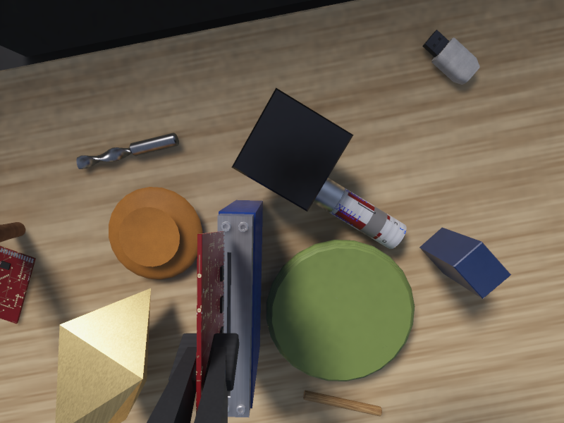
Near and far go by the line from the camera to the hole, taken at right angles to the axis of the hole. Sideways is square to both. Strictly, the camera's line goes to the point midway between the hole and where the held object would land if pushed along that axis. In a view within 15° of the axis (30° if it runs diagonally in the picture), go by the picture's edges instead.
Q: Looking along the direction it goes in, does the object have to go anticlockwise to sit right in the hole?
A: No

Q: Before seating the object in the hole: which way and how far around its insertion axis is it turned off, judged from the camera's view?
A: counterclockwise 2°

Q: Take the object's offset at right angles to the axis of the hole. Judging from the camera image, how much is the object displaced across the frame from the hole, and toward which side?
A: 5.1 mm toward the left

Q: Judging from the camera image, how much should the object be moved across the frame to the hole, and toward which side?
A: 5.1 mm toward the right

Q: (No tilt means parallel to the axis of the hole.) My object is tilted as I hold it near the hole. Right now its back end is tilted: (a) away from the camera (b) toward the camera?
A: b

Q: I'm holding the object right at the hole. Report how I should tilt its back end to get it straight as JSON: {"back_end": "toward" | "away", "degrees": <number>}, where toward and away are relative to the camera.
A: {"back_end": "away", "degrees": 11}

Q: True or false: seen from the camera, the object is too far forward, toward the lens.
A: True

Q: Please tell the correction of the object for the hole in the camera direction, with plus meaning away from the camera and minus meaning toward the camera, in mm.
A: +12.9 mm

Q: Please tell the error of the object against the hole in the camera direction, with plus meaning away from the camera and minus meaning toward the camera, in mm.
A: -12.9 mm
